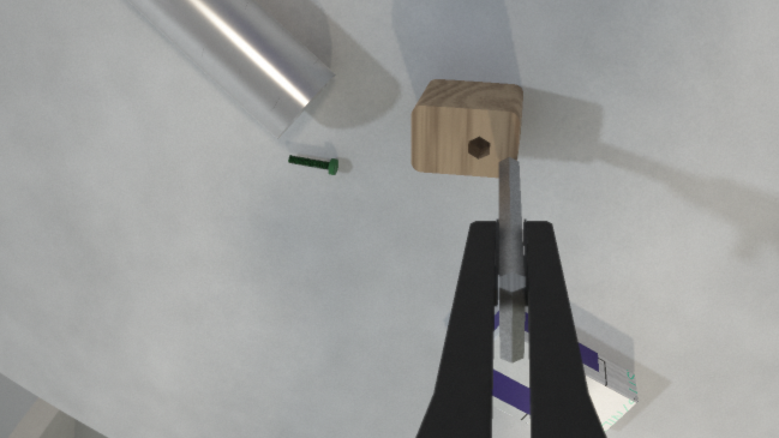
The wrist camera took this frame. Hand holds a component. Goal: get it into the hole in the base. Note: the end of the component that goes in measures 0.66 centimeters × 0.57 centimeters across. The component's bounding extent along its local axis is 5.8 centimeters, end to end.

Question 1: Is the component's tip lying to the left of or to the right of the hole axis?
right

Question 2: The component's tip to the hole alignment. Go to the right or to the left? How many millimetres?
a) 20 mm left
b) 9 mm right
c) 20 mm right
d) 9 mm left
d

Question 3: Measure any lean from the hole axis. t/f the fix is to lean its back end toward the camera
true

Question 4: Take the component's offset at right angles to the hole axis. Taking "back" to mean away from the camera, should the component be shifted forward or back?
forward

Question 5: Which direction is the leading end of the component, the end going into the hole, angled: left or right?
left

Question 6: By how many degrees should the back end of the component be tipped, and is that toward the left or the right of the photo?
5°, toward the left.
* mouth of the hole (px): (479, 148)
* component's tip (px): (509, 166)
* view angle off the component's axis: 31°
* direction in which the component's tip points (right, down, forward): [-0.01, -0.61, 0.79]
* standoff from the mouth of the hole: 2 mm
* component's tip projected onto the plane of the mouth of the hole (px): (509, 163)
